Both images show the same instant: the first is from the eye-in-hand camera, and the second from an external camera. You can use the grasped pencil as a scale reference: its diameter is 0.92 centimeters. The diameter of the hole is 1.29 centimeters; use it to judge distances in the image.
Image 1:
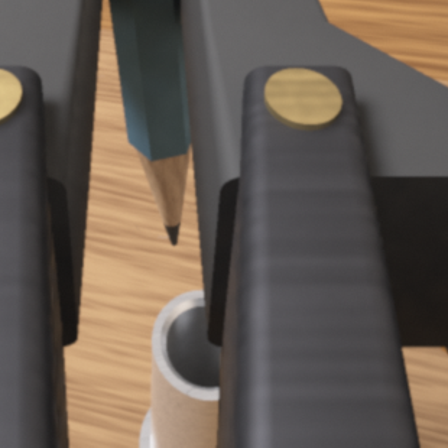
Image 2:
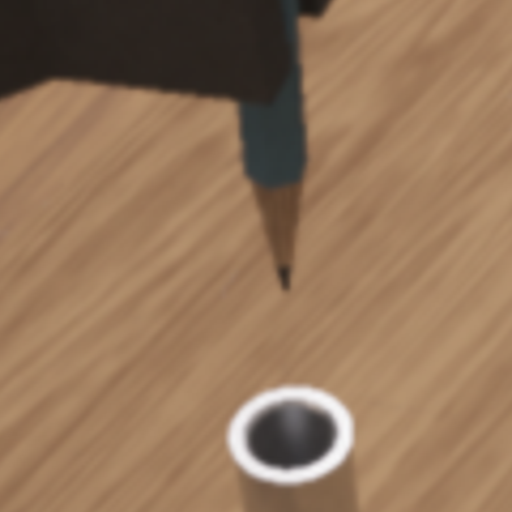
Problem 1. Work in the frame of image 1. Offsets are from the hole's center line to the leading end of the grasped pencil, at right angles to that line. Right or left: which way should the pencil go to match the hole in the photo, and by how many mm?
Right, 6 mm
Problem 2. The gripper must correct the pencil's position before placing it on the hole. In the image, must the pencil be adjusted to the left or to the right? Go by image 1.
To the right
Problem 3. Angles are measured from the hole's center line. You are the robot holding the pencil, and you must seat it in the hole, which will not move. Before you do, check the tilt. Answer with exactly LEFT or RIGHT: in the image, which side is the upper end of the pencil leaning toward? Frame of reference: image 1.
LEFT
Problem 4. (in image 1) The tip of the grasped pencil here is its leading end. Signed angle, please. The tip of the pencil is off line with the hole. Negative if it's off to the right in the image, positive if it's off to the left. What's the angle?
-5°
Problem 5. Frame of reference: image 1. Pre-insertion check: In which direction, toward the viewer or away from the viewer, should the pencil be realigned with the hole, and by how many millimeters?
Away from the viewer, 1 mm
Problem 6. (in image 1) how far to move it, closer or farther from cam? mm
farther, 1 mm
